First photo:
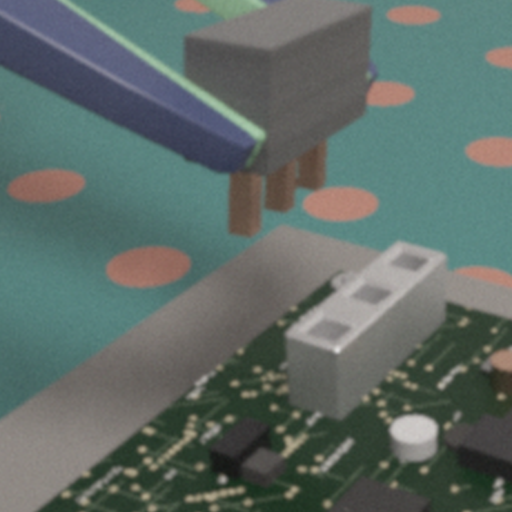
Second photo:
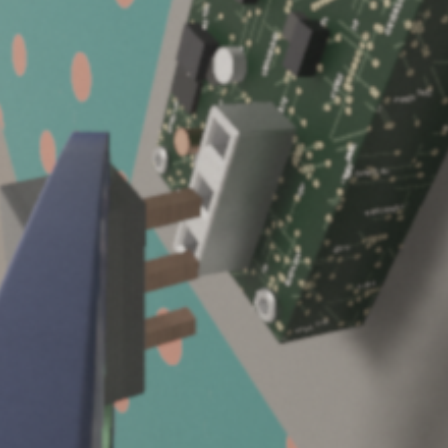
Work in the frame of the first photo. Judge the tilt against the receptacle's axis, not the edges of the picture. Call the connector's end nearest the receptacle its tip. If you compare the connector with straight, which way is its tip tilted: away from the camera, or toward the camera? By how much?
Toward the camera, 6 degrees
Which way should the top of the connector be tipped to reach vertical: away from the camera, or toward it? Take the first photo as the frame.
toward
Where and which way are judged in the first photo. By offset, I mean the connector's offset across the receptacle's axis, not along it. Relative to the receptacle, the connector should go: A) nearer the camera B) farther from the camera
A
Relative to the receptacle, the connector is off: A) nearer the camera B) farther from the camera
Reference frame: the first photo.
B
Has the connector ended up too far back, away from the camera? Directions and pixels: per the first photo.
Yes
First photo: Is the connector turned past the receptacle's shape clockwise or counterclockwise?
counterclockwise
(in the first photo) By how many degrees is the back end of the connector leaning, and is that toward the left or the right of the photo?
4°, toward the right.
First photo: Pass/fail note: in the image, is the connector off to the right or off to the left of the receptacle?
Off to the left
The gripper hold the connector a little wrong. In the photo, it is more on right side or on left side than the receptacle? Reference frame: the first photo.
Left side
